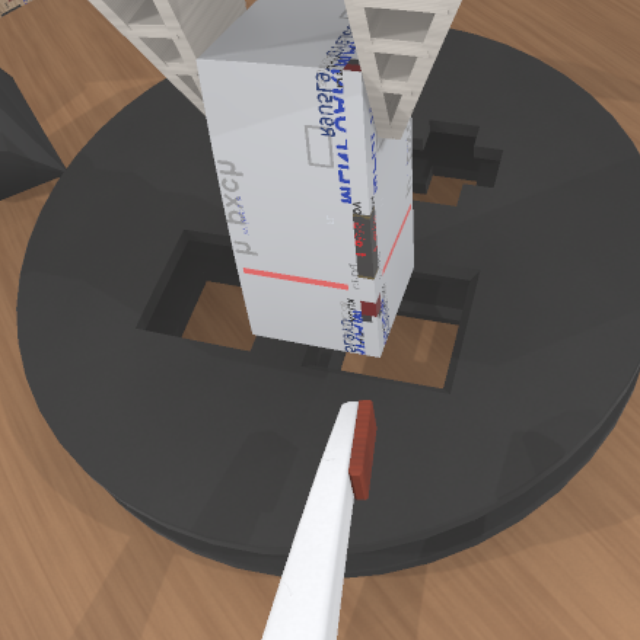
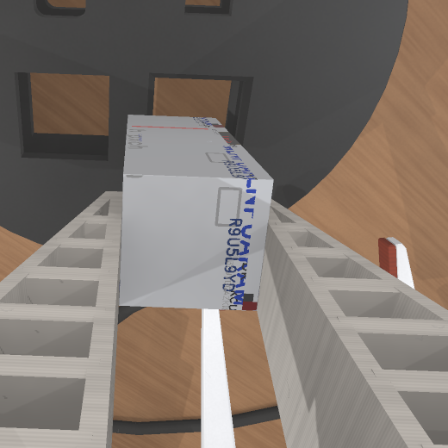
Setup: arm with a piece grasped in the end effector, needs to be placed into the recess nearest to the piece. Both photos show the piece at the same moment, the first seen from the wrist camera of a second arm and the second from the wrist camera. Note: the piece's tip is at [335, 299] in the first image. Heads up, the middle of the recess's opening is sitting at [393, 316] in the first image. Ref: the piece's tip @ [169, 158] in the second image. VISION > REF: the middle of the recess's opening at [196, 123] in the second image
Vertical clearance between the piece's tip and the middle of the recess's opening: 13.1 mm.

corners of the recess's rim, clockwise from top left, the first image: [349, 256], [470, 275], [442, 384], [312, 360]
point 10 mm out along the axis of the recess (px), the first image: [388, 289]
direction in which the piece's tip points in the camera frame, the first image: [-0.05, 0.71, 0.71]
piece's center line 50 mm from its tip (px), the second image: [187, 225]
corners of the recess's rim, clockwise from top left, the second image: [155, 79], [246, 82], [233, 164], [150, 160]
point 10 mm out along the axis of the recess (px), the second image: [199, 135]
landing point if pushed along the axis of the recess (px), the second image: [166, 140]
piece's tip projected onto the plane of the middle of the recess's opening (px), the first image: [344, 334]
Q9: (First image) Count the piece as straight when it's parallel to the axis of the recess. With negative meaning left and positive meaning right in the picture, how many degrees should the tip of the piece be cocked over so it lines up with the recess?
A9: 4.7°
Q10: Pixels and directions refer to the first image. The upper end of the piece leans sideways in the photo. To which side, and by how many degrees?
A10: Right, 4.7°
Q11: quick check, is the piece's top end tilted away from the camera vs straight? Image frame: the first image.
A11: yes
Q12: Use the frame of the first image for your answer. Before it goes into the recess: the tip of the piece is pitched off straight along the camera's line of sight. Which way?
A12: Toward the lens
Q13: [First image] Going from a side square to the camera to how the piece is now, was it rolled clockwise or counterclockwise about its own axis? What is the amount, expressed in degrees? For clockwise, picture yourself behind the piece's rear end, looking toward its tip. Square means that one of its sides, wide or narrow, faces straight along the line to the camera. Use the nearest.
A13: clockwise, 23.2°
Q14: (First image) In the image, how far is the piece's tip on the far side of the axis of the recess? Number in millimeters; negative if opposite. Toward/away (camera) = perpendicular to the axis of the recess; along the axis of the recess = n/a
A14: -2
